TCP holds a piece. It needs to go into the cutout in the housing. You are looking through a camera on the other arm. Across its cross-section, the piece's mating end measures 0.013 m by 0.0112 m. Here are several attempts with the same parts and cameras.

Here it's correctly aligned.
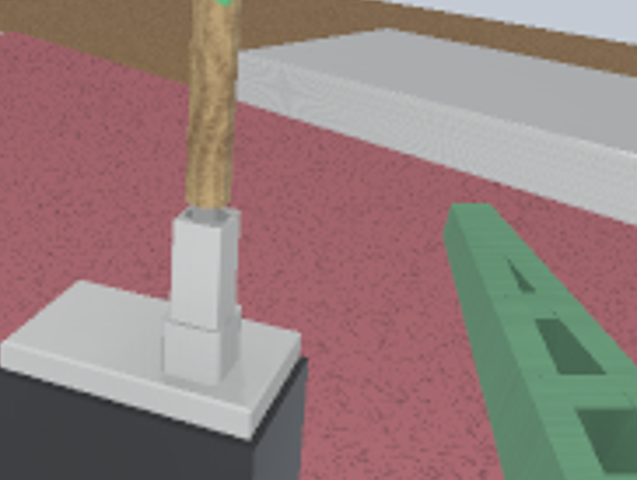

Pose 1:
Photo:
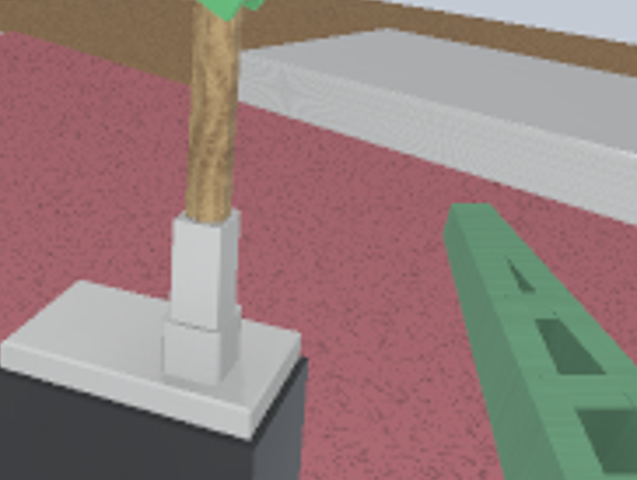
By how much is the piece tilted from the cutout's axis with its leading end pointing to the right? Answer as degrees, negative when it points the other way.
0
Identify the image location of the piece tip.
x=207, y=214
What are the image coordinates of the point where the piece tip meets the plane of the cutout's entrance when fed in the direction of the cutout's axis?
x=207, y=215

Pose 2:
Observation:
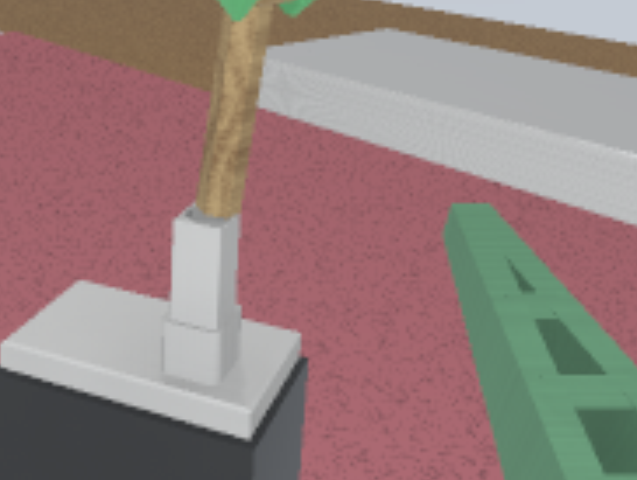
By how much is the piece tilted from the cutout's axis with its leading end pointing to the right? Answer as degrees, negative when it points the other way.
-5
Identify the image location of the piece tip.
x=217, y=208
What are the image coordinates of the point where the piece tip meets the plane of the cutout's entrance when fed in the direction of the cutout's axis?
x=217, y=211

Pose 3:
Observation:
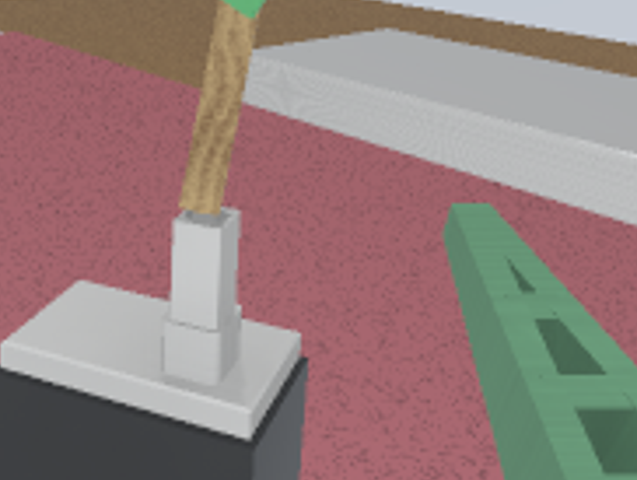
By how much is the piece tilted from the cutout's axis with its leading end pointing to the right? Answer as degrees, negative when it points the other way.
-9
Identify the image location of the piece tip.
x=199, y=209
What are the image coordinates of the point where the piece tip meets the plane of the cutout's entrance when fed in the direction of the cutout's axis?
x=199, y=220

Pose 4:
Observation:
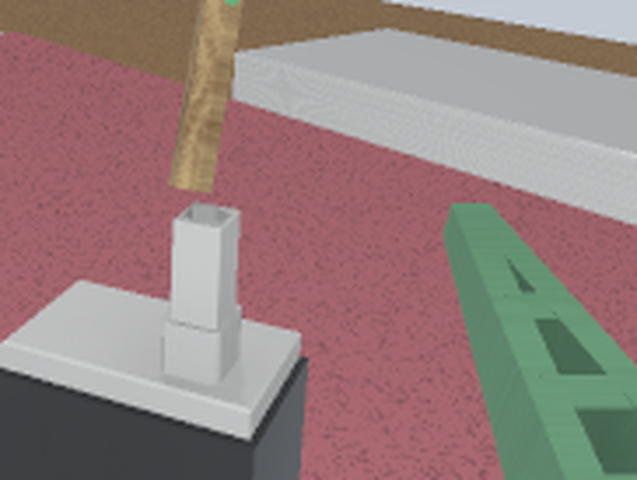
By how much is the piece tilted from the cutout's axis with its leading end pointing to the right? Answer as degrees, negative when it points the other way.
-7
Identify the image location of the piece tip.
x=189, y=189
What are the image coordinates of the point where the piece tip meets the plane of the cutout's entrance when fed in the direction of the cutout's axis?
x=189, y=202

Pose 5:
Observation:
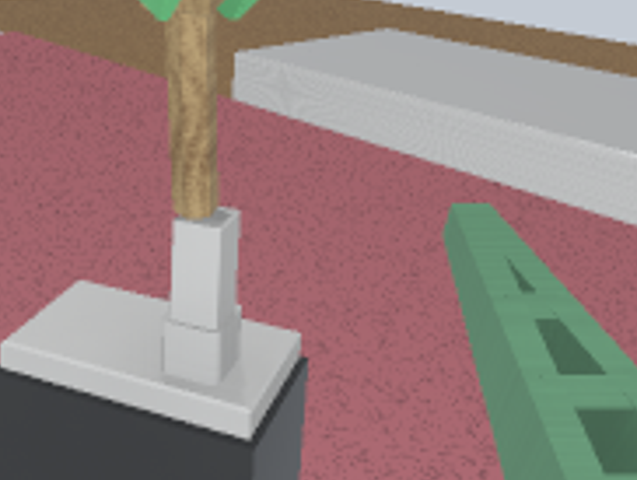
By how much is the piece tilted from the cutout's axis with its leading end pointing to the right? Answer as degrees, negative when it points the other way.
3
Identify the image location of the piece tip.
x=195, y=207
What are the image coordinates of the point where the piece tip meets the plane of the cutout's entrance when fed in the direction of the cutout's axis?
x=195, y=214

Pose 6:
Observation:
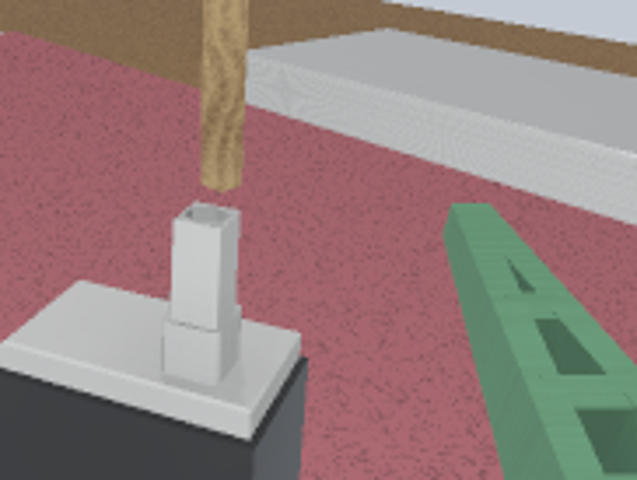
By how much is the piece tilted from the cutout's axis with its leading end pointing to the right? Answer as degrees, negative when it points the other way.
1
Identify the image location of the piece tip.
x=221, y=177
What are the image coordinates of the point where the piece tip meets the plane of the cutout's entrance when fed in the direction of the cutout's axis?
x=219, y=216

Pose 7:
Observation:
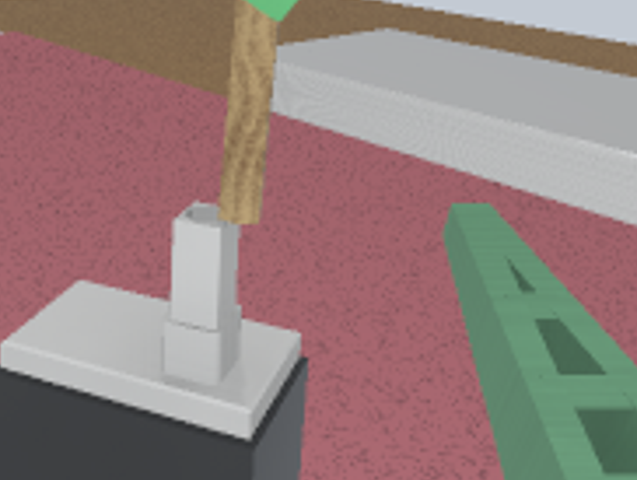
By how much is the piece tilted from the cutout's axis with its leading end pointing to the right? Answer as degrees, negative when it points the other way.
-2
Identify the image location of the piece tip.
x=239, y=217
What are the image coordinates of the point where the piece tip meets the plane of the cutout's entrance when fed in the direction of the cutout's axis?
x=239, y=220
